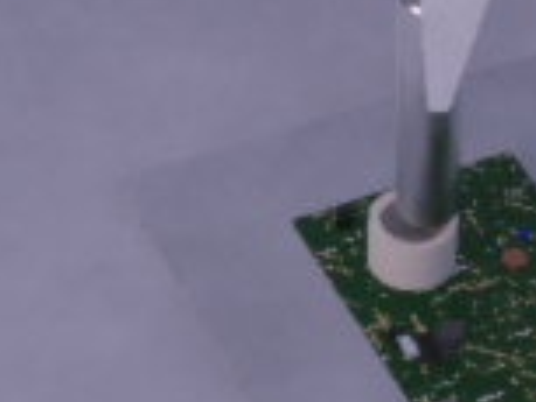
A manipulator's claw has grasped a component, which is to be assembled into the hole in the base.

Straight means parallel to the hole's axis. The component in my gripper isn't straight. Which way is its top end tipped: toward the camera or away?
Toward the camera.

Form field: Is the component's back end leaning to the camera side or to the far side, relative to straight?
The back end leans 6° to the camera side.

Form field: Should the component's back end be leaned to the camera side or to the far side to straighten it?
The back end should be leaned 6° to the far side.

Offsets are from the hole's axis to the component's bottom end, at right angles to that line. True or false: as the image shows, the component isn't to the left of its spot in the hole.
True
